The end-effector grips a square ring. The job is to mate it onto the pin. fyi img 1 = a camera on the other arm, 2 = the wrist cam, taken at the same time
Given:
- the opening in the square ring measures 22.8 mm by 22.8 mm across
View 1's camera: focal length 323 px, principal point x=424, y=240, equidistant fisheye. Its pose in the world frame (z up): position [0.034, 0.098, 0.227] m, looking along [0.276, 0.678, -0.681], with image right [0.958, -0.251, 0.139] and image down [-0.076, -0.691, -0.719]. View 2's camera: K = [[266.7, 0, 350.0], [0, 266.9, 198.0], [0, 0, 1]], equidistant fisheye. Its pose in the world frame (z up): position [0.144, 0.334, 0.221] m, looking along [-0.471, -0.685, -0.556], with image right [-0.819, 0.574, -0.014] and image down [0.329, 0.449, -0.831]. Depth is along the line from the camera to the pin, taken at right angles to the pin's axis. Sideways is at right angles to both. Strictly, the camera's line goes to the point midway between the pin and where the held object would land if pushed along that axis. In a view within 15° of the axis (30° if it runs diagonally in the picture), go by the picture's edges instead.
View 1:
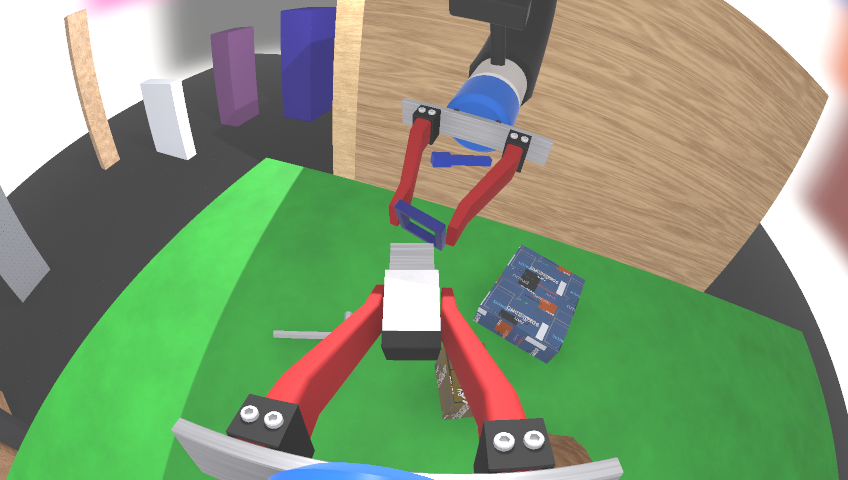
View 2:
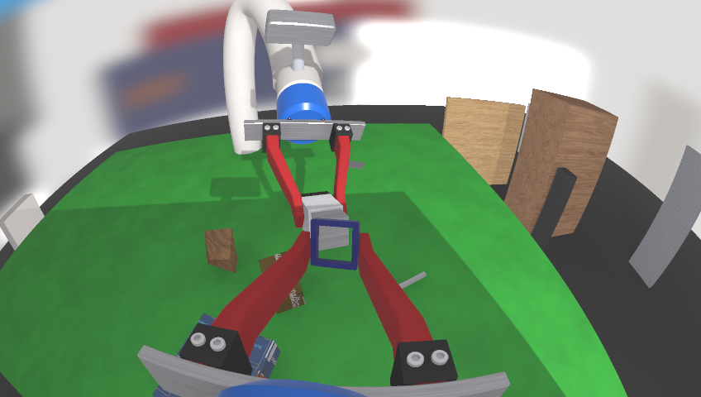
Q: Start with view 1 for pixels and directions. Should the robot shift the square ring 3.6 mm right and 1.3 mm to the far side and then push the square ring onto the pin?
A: Not yet. That move goes the wrong way. Swing the square ring's back end 34° left and 16° to the far side, pivoting on its leading end. Roll it 3° counterclockwise, as seen from its back end. Move the square ring 3.6 mm left and 1.3 mm to the far side. Then slide it straight on.
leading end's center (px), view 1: x=418, y=230
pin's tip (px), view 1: x=412, y=253
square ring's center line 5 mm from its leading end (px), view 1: x=423, y=223
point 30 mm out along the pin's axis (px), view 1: x=412, y=210
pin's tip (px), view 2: x=333, y=233
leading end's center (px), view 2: x=335, y=242
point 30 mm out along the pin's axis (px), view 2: x=350, y=254
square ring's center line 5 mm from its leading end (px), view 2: x=333, y=244
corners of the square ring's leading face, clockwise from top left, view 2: x=313, y=217, x=360, y=220, x=358, y=267, x=313, y=262
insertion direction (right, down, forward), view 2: [-0.38, -0.30, 0.88]
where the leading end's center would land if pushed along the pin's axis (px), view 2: x=328, y=232
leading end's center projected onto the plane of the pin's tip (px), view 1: x=418, y=252

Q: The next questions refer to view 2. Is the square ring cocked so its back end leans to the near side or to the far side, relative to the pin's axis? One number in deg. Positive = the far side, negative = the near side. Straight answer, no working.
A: -31

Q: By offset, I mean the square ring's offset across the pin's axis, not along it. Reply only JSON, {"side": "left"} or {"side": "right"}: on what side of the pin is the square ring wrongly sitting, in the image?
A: {"side": "left"}

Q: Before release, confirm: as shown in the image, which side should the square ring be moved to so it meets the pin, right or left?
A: Right
